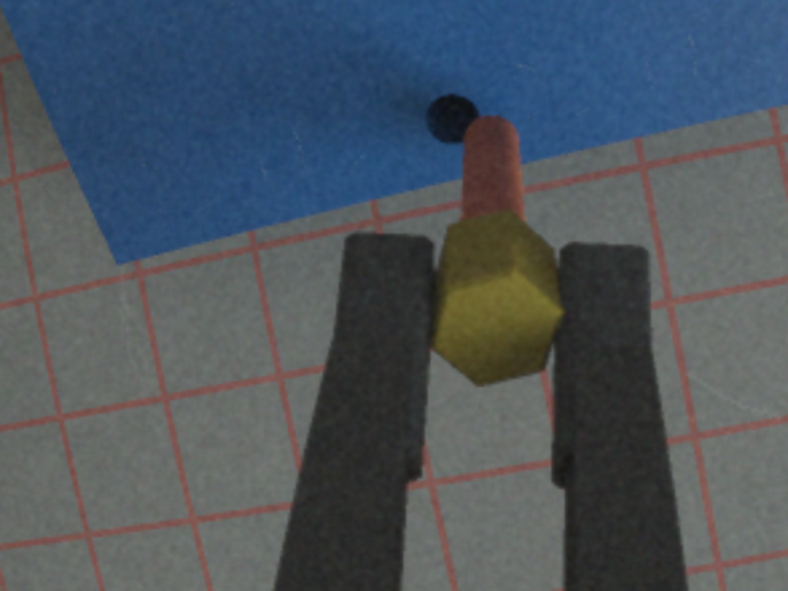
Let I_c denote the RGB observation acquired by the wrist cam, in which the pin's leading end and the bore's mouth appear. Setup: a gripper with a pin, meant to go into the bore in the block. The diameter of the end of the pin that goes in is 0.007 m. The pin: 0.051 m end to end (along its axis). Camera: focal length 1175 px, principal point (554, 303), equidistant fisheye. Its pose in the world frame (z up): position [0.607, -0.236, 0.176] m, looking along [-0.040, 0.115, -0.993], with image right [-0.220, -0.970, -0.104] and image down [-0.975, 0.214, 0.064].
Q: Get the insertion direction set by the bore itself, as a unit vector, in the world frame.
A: [0.49, 0.00, -0.87]
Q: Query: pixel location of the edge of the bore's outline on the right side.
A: (479, 122)
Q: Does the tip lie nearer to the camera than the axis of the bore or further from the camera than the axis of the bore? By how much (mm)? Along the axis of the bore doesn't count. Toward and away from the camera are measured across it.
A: further, 0.3 mm
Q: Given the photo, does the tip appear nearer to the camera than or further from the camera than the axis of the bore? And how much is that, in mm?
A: further, 0.3 mm
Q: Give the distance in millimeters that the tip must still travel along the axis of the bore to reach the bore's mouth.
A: 4.6 mm
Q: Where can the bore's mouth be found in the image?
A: (452, 119)
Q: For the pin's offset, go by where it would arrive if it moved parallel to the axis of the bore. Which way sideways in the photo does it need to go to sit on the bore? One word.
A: left
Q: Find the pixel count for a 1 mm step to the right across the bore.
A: 7.6
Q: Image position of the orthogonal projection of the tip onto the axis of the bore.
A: (450, 133)
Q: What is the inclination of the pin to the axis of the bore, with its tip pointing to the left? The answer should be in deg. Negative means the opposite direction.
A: 1.5
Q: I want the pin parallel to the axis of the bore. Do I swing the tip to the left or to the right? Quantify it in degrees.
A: right, 1.5°
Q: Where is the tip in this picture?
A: (491, 140)
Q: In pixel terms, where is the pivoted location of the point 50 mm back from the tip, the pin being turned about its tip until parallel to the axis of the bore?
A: (476, 368)
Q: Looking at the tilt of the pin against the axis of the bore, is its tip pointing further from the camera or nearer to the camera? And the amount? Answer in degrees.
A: further, 5.5°
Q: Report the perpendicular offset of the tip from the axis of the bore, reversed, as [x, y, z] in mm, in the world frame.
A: [1.9, 4.8, 1.1]
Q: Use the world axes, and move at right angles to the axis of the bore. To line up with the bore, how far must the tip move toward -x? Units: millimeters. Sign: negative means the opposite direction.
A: -1.9
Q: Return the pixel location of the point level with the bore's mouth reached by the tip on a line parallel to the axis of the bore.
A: (492, 126)
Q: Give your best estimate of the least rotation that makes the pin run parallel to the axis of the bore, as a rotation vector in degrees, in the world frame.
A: [-3, -5, -2]
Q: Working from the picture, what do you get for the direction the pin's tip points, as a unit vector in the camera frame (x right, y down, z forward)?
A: [-0.06, -0.46, 0.89]
